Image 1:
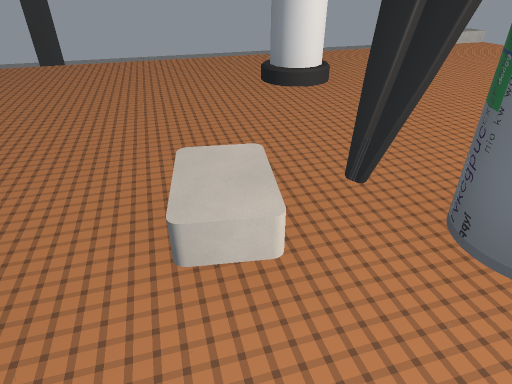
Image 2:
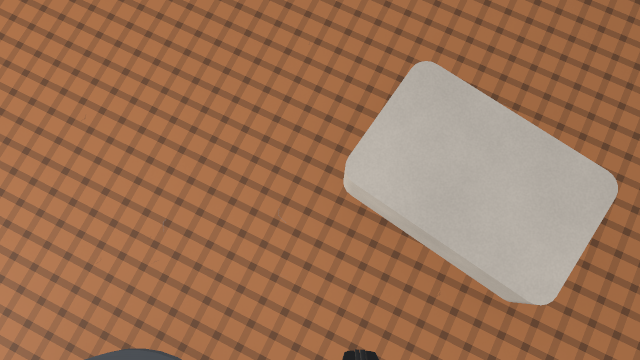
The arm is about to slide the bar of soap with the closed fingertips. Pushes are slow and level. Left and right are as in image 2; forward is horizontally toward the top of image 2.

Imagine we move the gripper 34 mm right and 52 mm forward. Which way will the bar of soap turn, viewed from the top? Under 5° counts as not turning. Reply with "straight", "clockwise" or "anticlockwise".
straight

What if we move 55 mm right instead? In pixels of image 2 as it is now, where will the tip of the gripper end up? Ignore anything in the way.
(529, 359)

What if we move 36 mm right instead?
(469, 359)
